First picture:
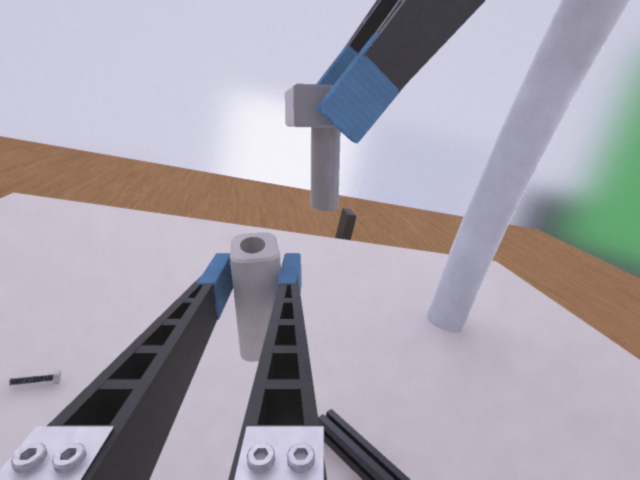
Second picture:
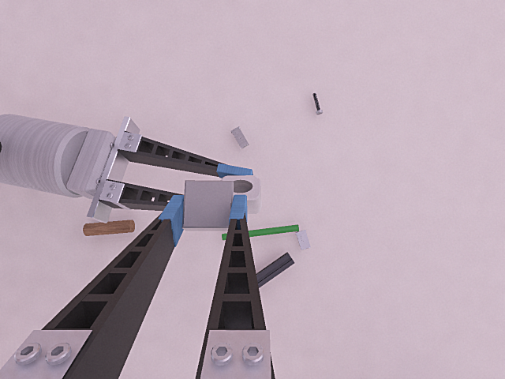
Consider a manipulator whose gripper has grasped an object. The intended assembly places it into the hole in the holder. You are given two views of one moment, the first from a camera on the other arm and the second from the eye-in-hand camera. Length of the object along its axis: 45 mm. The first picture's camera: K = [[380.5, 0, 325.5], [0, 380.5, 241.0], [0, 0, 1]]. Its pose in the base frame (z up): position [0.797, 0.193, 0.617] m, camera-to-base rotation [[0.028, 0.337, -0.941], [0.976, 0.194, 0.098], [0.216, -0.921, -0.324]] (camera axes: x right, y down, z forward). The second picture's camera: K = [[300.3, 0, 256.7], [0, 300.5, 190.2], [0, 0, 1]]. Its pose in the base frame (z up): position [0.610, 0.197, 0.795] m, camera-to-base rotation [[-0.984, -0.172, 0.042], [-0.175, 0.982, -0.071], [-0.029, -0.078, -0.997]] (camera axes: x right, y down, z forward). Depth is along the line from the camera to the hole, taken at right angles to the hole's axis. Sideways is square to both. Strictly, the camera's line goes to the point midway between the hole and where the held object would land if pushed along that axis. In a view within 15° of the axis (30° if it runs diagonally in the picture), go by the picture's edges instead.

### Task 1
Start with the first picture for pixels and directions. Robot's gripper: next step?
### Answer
Swing the object's back end 4° toward the viewer, pivoting on its tip. Shift the object 31.3 mm to the left and 13.5 mm away from the viewer. Then guide it straight in.

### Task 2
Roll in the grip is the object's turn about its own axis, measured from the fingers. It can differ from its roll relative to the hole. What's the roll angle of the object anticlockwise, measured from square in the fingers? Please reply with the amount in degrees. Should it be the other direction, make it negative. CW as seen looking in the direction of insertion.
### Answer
0
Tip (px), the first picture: [324, 205]
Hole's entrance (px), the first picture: [252, 244]
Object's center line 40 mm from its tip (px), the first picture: [326, 101]
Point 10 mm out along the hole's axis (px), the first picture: [250, 223]
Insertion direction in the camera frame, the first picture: [0.00, 0.93, 0.37]
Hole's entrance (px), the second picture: [240, 186]
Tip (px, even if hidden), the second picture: [214, 217]
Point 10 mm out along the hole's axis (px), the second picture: [239, 182]
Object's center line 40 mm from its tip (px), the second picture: [208, 205]
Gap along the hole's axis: 21.0 mm
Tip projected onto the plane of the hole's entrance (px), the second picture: [218, 222]
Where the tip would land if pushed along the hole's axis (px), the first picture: [324, 253]

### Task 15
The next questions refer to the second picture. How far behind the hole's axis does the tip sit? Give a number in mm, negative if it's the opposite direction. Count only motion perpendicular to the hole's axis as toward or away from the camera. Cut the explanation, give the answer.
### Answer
-20.7

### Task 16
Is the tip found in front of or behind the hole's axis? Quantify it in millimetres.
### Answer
In front, 20.7 mm
